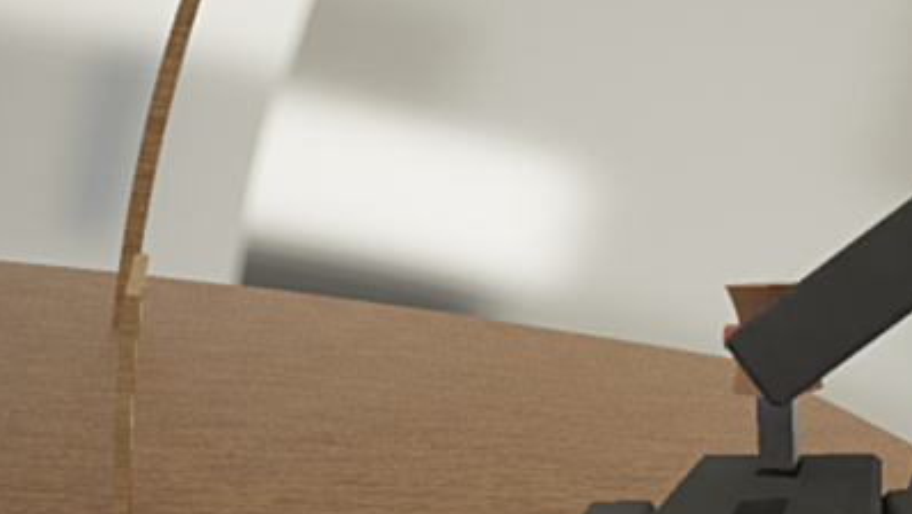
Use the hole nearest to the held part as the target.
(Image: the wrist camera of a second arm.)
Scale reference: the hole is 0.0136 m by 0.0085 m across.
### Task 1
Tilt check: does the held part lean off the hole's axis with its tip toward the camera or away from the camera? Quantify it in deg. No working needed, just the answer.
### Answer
0 degrees
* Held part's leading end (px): (779, 461)
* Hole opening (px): (780, 468)
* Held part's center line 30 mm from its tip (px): (773, 308)
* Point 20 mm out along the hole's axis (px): (775, 368)
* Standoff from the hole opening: 1.4 mm
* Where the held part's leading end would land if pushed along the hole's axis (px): (780, 468)
